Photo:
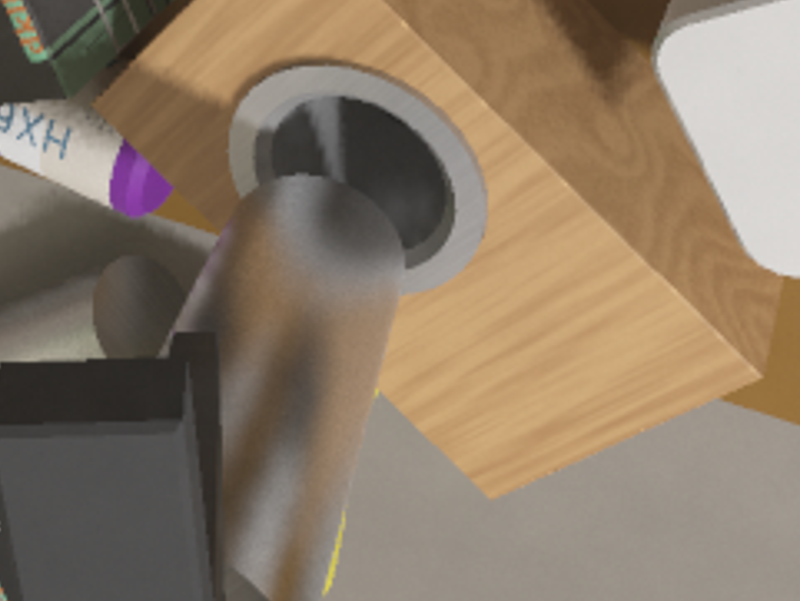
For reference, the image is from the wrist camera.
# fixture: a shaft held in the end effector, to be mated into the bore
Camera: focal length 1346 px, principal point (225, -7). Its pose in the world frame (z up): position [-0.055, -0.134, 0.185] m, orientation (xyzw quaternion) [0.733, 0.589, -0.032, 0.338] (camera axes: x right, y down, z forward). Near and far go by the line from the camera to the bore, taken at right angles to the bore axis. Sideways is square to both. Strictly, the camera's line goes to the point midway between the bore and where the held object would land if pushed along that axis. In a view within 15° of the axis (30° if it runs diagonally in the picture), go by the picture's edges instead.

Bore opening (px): (351, 184)
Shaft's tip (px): (313, 257)
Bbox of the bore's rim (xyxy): [265, 103, 441, 261]
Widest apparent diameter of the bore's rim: 191 px
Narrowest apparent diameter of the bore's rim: 138 px
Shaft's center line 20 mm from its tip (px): (282, 336)
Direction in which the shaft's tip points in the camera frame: [0.26, -0.35, 0.90]
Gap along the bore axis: 6 mm
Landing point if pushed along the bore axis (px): (329, 232)
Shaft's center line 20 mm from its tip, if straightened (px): (254, 348)
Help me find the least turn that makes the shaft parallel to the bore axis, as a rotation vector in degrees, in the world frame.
[14, 5, 0]
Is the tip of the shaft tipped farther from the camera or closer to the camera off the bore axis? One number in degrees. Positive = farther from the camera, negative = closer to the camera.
13
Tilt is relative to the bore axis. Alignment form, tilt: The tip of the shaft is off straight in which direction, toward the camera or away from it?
The tip is off straight by 13° away from the camera.
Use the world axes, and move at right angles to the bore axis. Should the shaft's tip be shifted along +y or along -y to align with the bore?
+y
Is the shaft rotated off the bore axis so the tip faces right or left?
Left
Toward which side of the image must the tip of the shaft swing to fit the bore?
Right
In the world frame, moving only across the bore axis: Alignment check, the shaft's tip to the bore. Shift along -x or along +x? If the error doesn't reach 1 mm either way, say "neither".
-x
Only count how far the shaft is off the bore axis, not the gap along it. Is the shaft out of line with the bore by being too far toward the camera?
No
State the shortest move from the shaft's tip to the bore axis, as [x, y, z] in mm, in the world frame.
[-8.5, 6.2, 0.0]
